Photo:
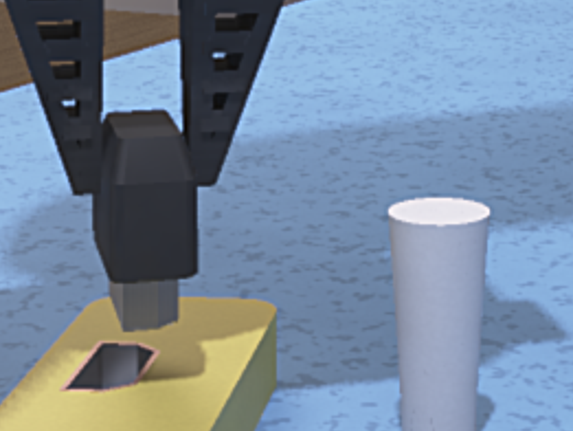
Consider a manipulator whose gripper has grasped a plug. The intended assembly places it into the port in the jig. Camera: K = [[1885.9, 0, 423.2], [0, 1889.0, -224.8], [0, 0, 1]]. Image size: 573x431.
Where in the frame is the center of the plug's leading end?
(144, 310)
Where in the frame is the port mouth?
(114, 366)
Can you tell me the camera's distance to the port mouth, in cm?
31.0 cm
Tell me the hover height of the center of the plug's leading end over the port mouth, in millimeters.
9.0 mm
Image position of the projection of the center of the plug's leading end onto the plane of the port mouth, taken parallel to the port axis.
(144, 368)
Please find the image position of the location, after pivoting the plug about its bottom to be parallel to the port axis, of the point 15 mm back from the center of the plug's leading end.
(143, 213)
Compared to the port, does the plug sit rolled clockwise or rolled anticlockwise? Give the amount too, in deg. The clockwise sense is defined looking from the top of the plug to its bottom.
anticlockwise, 21°
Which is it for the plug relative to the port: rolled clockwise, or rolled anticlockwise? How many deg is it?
anticlockwise, 21°
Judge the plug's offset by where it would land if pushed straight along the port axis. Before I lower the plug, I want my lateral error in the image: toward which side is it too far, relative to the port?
The right.
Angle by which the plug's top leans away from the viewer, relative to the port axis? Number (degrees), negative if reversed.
0
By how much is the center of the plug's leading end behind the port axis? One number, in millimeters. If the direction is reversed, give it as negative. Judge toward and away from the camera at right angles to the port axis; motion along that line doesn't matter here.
-1.5
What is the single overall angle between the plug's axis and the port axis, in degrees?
0°
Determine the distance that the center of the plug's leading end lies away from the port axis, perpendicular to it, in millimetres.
4.9 mm
